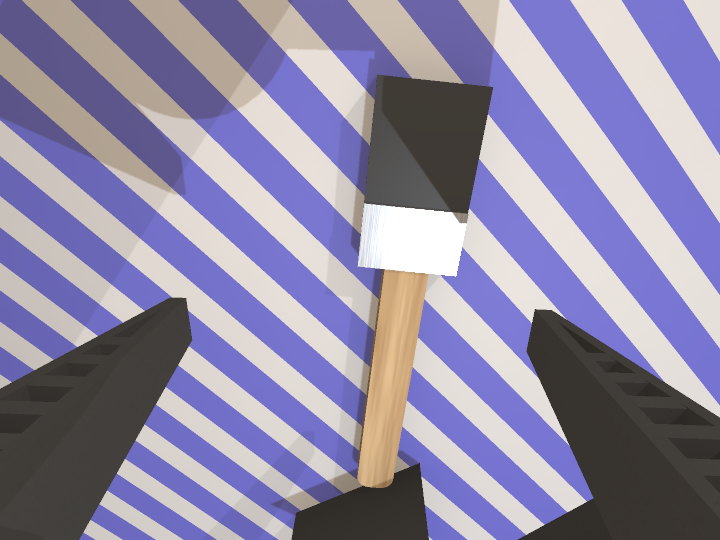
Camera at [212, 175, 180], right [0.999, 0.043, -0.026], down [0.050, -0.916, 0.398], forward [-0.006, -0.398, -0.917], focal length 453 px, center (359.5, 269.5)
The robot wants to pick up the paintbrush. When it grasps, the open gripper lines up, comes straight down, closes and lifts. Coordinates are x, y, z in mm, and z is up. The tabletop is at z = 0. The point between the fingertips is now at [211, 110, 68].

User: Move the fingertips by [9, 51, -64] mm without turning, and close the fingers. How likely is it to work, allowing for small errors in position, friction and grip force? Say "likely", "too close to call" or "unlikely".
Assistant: likely

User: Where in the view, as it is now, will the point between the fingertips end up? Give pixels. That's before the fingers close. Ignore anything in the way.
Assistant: [394, 117]

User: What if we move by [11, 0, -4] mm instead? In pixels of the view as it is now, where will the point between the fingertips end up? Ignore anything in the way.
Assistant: [395, 319]

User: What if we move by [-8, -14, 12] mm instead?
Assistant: [326, 390]
